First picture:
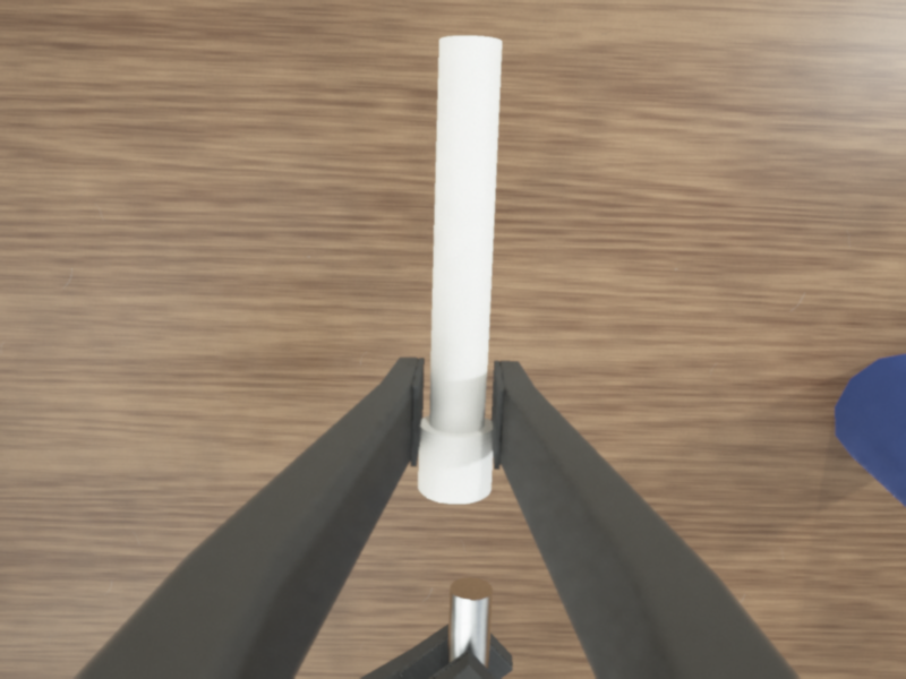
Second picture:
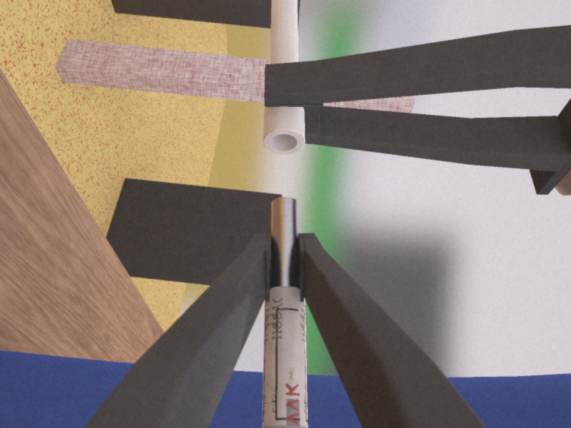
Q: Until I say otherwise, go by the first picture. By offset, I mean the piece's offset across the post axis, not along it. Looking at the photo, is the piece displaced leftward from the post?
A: Yes
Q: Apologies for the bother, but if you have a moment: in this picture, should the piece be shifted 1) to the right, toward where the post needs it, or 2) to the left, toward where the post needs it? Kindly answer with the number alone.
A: 1
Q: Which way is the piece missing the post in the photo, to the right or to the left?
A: It's missing it to the left.
